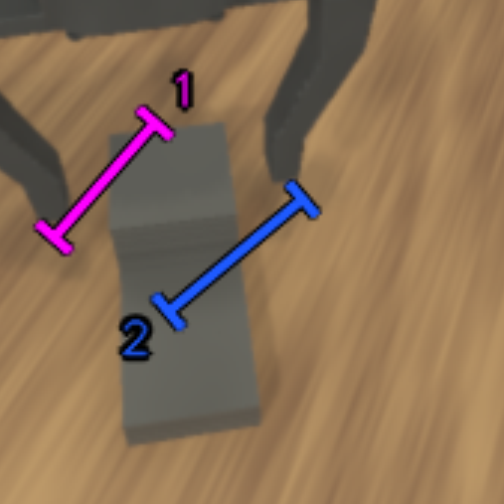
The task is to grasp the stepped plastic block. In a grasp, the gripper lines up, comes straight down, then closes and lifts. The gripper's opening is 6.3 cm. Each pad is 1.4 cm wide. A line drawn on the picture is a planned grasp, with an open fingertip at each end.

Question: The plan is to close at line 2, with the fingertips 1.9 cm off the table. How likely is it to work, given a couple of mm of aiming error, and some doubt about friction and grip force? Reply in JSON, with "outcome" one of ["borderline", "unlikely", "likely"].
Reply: {"outcome": "unlikely"}
